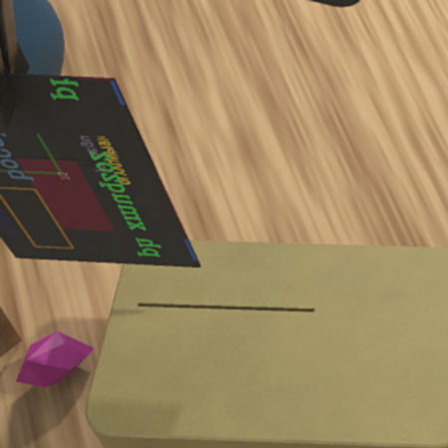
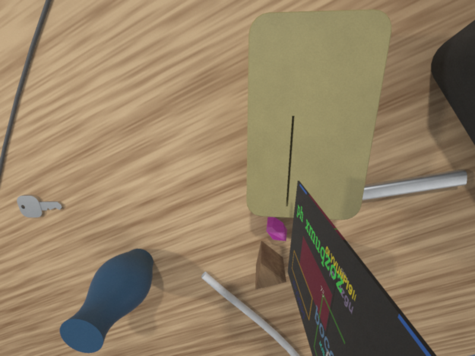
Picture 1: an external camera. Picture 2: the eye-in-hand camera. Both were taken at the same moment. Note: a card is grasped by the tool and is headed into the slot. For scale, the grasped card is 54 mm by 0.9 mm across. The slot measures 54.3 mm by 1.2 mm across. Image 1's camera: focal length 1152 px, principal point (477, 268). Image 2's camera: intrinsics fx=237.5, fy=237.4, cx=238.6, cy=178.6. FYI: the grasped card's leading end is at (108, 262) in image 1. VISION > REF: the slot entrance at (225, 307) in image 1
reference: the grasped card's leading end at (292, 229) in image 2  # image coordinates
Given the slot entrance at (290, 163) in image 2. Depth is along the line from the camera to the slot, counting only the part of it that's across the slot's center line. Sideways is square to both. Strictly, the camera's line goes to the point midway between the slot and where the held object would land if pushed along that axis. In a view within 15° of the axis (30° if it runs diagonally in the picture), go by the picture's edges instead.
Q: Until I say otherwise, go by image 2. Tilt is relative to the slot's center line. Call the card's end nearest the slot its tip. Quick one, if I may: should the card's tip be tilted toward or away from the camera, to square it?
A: Away

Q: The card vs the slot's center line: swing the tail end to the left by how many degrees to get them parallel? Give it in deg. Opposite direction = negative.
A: 5

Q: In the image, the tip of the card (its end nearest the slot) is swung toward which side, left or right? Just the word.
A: left

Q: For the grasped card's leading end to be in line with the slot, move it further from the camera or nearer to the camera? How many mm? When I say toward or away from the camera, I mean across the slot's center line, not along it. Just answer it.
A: 27.9 mm nearer

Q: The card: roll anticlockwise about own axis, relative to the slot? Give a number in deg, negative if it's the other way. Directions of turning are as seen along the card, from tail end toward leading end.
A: -1
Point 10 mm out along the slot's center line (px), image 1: (219, 289)
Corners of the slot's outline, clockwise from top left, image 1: (141, 302), (310, 308), (310, 311), (140, 306)
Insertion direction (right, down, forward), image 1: [0.00, 0.57, 0.82]
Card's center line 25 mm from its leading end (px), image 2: (306, 258)
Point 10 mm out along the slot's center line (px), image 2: (292, 168)
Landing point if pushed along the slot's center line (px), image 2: (288, 209)
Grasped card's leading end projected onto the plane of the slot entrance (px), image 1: (129, 306)

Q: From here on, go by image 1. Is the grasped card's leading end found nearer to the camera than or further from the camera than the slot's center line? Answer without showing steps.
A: Further

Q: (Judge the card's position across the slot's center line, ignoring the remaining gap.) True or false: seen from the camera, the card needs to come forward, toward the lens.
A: True

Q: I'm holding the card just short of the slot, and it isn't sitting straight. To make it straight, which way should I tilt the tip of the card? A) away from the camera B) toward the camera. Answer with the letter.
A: B
